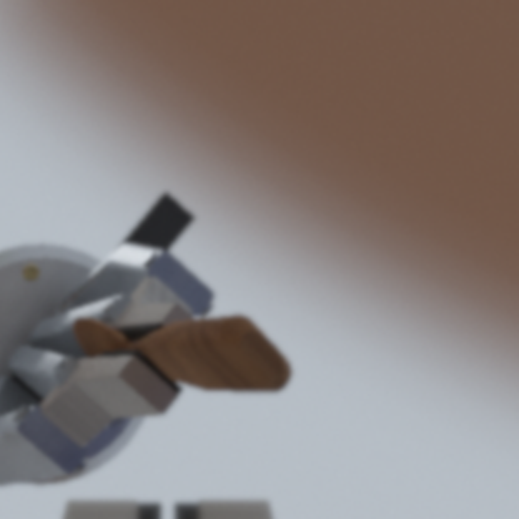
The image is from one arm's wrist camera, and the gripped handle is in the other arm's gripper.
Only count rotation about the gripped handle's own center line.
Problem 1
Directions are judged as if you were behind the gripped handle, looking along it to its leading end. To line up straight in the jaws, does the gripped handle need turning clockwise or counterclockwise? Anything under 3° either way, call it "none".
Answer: clockwise
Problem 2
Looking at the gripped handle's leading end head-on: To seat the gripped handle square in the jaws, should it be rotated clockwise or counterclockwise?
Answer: counterclockwise
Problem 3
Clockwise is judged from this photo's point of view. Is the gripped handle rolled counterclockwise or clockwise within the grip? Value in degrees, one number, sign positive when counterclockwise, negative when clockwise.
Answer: -5
